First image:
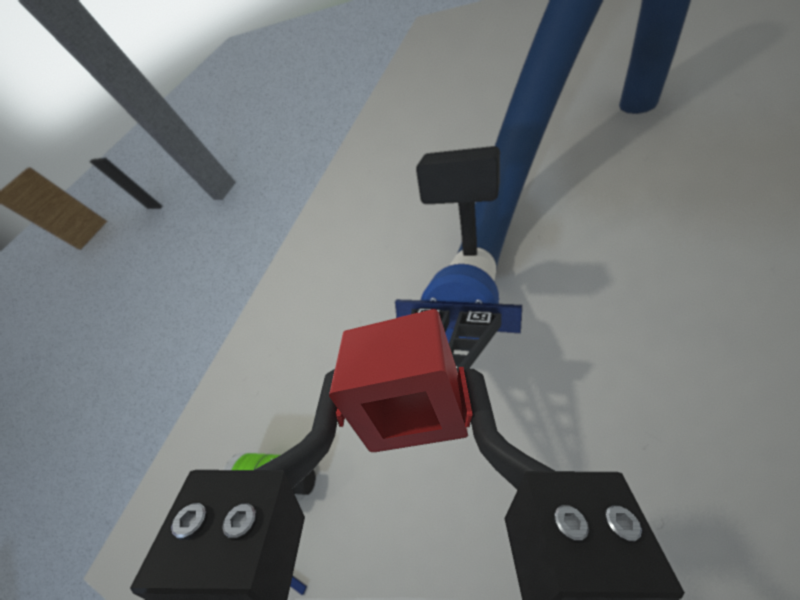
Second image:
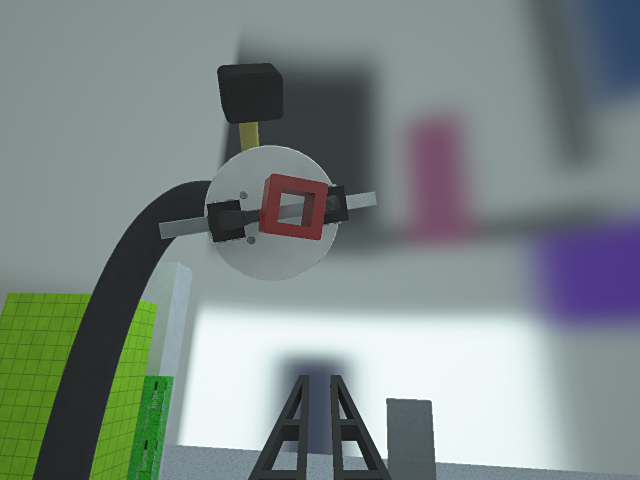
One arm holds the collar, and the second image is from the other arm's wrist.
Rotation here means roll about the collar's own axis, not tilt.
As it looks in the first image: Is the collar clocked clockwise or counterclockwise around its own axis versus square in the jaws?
counterclockwise
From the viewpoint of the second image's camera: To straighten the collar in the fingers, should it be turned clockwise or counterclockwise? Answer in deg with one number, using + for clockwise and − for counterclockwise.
-17
